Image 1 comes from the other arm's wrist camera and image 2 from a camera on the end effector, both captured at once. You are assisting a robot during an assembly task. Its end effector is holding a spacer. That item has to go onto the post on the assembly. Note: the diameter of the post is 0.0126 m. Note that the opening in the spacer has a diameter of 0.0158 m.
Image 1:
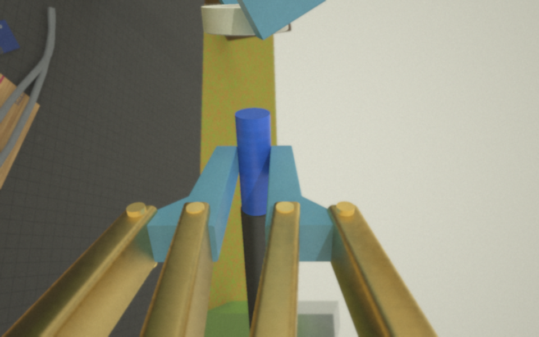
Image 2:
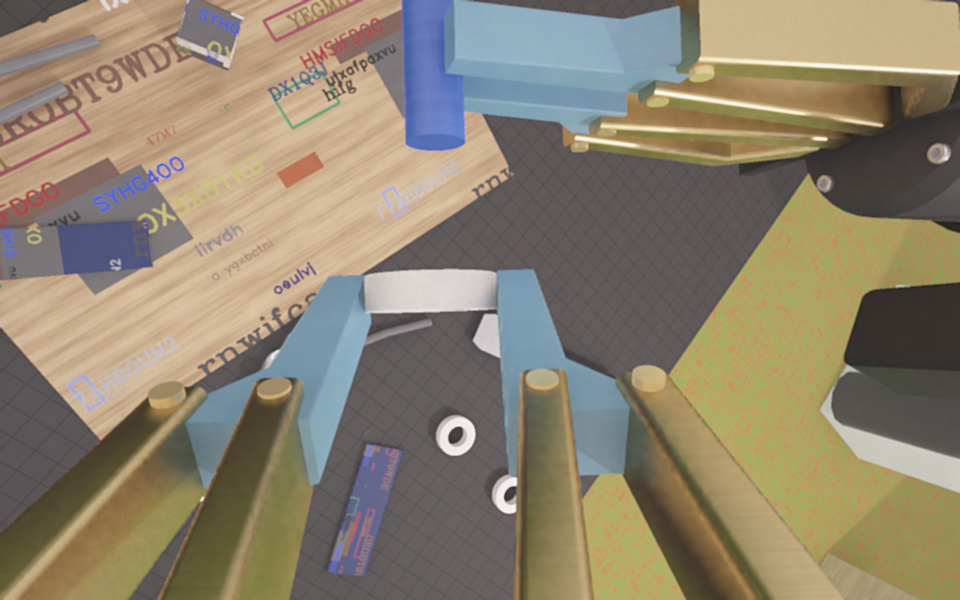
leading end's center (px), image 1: (246, 30)
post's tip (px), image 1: (252, 113)
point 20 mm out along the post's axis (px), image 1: (249, 55)
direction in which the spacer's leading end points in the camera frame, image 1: [0.02, 0.89, 0.45]
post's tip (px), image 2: (435, 142)
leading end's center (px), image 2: (431, 275)
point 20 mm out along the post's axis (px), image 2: (438, 237)
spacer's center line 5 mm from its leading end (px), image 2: (431, 299)
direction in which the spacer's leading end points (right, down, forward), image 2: [-0.03, -1.00, 0.04]
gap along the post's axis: 28 mm
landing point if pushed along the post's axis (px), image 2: (427, 143)
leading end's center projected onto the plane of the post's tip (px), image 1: (250, 112)

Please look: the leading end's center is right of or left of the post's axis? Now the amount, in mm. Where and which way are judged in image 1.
left, 1 mm

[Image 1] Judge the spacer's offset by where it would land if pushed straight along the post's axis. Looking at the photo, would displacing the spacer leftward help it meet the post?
No

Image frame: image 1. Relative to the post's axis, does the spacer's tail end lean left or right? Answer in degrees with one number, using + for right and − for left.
0

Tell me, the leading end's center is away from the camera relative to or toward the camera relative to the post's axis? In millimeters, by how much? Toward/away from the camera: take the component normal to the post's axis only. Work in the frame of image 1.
away, 2 mm

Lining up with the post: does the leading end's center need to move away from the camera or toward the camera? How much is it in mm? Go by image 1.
toward, 2 mm

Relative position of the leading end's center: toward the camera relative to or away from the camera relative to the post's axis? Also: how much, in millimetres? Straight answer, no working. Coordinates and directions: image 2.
0 mm
